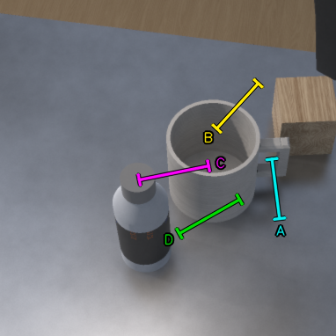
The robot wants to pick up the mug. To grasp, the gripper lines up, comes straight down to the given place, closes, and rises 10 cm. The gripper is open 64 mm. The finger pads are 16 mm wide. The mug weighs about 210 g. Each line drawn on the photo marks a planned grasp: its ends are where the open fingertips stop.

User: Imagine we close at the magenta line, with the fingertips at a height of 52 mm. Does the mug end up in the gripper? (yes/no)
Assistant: yes
